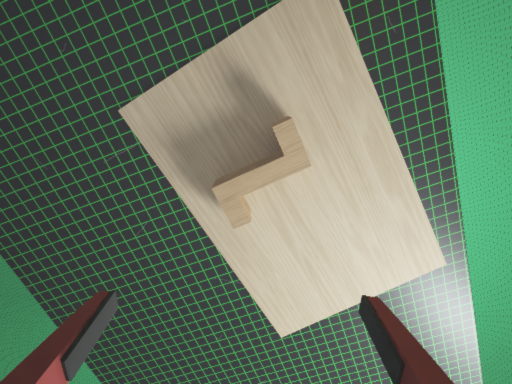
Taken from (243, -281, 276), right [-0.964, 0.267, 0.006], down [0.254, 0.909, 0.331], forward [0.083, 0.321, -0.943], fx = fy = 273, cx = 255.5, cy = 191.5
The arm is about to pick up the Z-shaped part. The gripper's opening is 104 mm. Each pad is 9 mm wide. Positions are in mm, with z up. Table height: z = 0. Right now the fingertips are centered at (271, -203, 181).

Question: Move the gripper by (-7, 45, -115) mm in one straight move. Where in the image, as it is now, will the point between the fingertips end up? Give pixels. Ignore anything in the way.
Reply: (268, 246)

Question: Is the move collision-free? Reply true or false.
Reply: true
